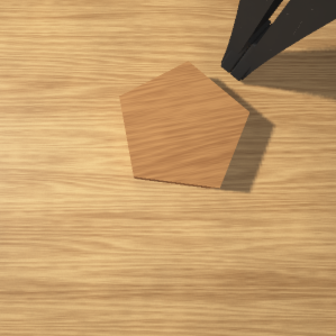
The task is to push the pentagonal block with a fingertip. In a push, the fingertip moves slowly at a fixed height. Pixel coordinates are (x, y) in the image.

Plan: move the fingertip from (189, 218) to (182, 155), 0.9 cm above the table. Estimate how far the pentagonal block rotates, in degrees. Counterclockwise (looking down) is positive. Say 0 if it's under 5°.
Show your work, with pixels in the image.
In the image, it goes mostly up.
The center of mass is at (179, 129).
The push's line passes through the center of mass.
Pushing up, through the center of mass, slides it with almost no turn.
Answer: 0
